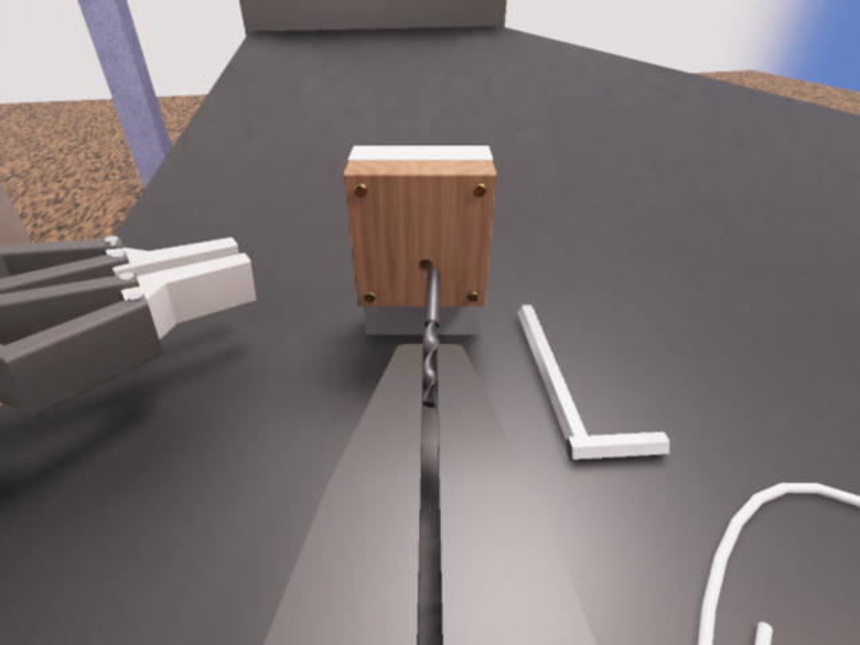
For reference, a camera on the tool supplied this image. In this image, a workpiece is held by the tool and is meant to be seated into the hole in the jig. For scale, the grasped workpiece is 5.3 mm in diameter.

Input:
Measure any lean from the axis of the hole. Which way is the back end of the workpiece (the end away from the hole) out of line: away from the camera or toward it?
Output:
Away from the camera
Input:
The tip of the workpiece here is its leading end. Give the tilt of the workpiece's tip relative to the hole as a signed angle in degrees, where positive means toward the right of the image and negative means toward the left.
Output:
+2°
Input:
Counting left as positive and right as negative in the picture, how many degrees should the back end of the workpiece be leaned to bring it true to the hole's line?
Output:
-2°
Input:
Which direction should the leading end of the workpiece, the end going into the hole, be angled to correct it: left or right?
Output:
left
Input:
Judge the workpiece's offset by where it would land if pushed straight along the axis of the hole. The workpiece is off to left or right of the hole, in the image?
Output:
Right
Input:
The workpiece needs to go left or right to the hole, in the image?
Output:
Left
